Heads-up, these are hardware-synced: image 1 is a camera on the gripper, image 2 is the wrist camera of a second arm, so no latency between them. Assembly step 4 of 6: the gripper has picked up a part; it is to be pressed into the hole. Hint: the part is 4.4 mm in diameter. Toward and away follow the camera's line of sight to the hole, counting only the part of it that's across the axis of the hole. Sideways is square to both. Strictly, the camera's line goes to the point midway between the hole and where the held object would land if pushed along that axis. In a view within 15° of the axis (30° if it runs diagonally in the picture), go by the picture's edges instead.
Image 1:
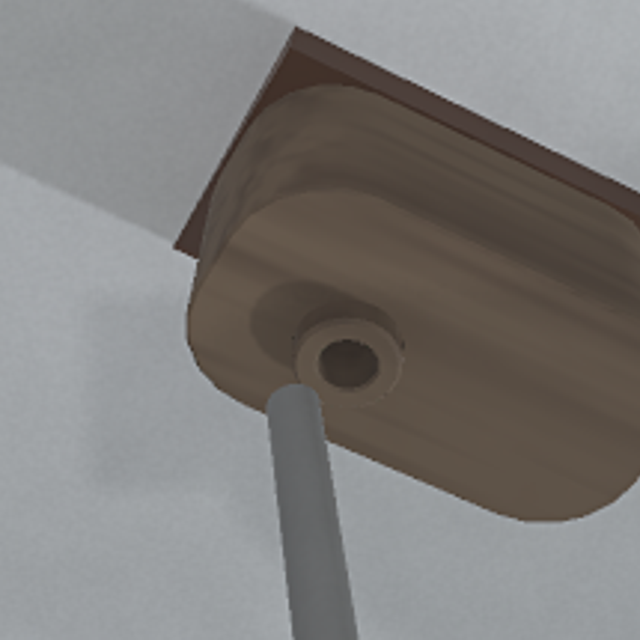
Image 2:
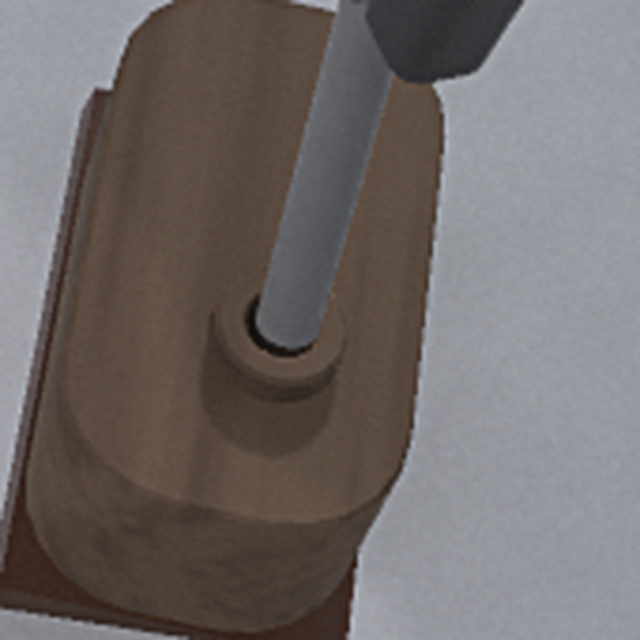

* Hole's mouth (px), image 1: (347,366)
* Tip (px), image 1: (292,403)
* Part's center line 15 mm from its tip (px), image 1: (314,556)
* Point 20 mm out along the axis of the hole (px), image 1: (338,554)
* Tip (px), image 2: (287,325)
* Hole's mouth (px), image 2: (282,323)
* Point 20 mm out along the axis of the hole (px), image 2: (349,170)
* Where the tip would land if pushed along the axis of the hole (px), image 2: (261,382)
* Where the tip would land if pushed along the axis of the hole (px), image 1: (299,336)
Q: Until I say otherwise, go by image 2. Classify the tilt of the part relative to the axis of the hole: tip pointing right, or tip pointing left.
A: Right
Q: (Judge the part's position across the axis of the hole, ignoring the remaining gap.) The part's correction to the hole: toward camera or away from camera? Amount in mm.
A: Away from camera, 5.3 mm.
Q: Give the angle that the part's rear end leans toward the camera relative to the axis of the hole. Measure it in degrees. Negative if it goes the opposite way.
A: -8.2
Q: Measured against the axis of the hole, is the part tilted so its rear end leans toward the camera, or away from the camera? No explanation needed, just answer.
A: Away
